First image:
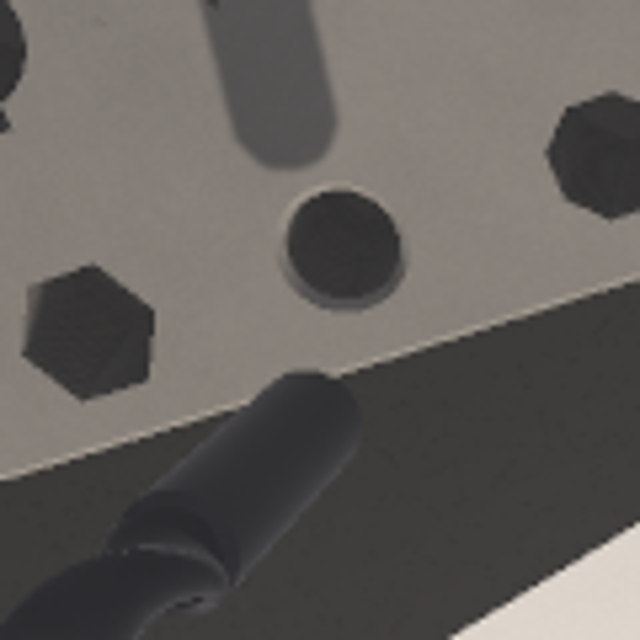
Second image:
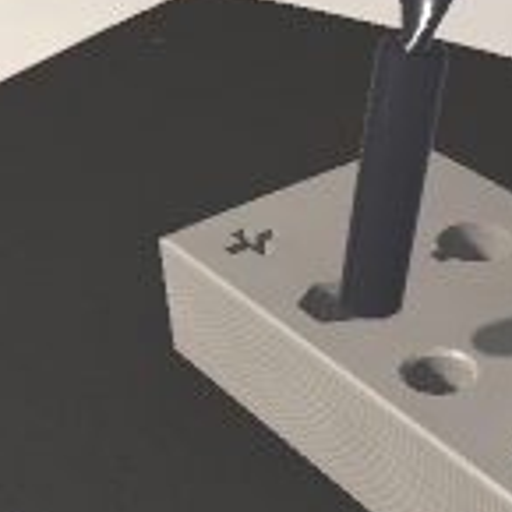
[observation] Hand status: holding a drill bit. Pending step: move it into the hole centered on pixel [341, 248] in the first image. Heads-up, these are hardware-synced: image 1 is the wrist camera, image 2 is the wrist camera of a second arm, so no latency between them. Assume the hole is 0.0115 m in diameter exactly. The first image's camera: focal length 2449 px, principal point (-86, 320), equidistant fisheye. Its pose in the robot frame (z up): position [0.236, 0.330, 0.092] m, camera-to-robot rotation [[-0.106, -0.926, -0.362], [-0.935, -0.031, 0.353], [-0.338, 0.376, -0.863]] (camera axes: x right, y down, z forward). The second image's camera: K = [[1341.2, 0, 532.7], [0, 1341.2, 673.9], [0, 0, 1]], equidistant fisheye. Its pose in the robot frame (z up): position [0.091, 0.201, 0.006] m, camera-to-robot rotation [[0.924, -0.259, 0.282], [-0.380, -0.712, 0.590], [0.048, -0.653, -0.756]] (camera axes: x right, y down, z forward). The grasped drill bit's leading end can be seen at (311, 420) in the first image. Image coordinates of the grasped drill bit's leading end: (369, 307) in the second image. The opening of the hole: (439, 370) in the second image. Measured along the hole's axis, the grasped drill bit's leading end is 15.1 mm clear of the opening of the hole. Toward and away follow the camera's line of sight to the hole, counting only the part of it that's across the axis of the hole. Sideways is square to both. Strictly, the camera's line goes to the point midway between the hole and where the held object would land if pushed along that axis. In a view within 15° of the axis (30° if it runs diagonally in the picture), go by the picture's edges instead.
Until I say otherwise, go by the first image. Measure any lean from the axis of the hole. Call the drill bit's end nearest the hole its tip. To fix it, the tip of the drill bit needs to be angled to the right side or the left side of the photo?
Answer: It needs to be angled to the left side.
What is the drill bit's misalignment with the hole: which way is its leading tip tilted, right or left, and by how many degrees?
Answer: Right, 6.8 degrees
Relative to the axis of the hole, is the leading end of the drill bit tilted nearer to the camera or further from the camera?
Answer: Further
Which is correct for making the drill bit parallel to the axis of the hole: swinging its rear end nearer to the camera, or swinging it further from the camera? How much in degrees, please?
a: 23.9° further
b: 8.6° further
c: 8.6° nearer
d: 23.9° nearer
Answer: b
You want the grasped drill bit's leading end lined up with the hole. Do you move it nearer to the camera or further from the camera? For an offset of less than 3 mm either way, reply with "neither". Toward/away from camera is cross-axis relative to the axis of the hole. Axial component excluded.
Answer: Nearer
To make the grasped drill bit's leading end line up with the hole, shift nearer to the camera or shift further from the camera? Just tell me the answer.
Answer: Nearer
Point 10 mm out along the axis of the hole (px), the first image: (321, 285)
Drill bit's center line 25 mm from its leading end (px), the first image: (240, 490)
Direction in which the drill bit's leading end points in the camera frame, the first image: [0.39, -0.20, 0.90]
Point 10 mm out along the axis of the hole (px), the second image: (439, 322)
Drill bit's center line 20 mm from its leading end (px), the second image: (388, 194)
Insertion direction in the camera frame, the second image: [-0.05, 0.65, 0.76]
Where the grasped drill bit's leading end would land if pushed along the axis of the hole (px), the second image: (372, 382)
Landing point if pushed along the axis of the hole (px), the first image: (340, 358)
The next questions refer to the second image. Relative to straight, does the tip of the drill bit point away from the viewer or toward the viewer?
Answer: toward
